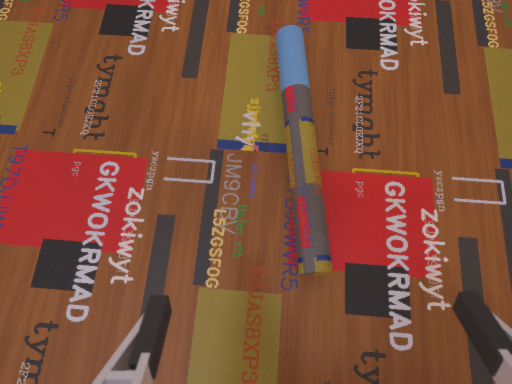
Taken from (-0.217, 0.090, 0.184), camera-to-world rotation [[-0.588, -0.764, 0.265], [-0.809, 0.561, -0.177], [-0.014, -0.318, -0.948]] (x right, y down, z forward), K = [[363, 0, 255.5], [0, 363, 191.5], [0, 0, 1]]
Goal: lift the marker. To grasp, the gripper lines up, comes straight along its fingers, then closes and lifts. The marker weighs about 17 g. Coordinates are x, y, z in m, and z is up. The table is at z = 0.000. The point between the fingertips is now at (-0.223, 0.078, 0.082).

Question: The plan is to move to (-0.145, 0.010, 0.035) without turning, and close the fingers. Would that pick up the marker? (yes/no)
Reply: no

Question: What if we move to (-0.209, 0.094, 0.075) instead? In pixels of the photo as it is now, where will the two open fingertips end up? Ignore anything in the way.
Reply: (105, 300) and (367, 296)

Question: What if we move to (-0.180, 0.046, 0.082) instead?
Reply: (184, 128) and (425, 124)

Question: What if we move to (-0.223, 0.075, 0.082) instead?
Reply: (179, 296) and (461, 293)

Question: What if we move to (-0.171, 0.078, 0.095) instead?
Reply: (61, 143) and (339, 138)

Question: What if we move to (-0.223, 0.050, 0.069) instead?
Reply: (254, 250) and (494, 247)

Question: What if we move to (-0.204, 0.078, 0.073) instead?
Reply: (145, 251) and (394, 248)
